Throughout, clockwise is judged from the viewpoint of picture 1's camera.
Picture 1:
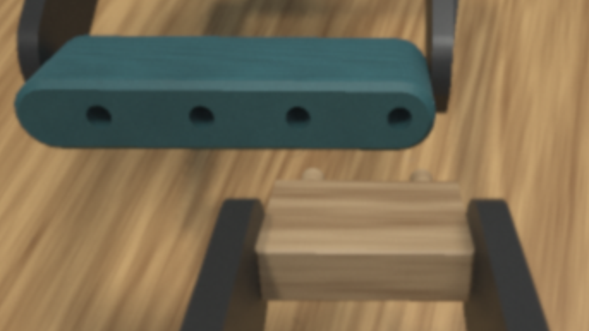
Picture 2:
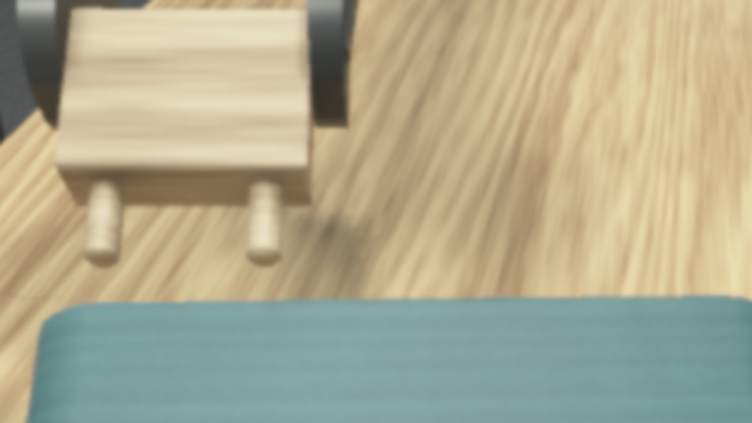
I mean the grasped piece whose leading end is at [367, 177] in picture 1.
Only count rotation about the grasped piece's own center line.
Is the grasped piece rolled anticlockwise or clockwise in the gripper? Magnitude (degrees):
0°
